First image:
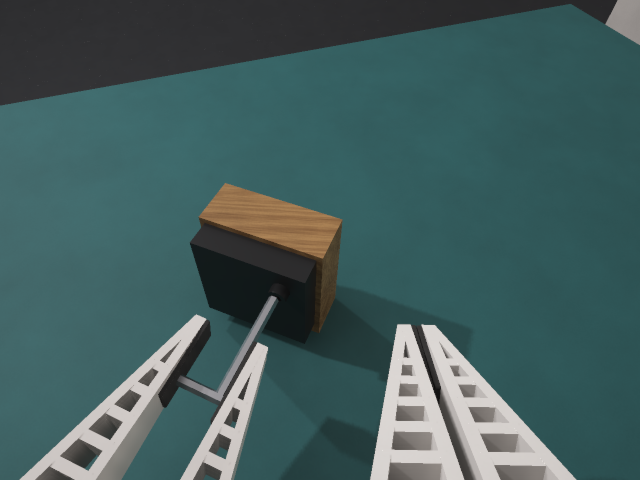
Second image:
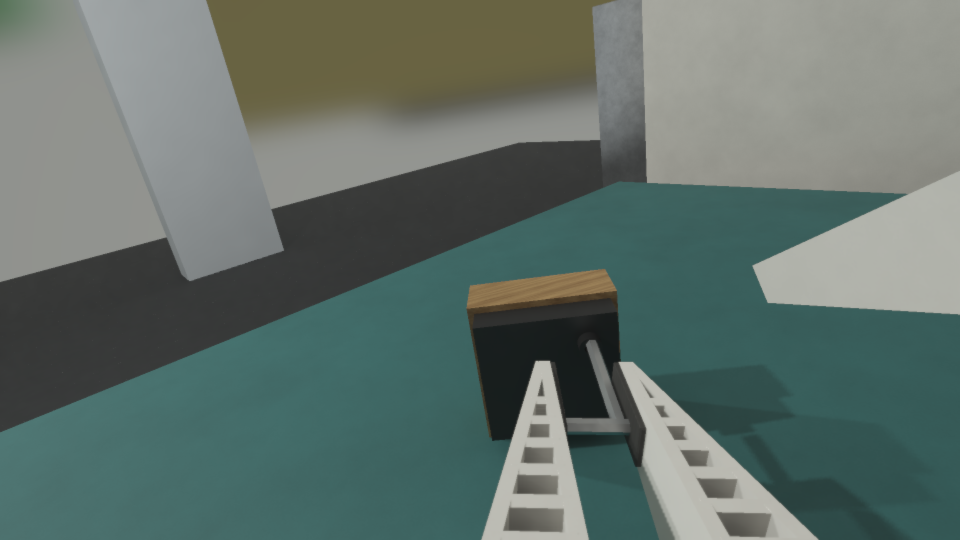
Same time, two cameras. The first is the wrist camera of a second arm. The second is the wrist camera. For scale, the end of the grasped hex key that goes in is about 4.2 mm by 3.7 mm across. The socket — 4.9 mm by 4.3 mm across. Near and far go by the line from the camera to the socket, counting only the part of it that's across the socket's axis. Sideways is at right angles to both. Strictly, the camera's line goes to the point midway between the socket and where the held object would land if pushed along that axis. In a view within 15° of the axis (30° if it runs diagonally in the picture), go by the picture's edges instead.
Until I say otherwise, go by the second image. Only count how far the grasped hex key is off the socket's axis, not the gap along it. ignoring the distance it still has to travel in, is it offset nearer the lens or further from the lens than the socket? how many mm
nearer the lens, 2.8 mm

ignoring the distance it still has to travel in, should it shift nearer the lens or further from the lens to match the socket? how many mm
further from the lens, 2.8 mm

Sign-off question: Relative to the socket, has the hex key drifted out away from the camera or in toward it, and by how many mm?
In toward the camera, 2.8 mm
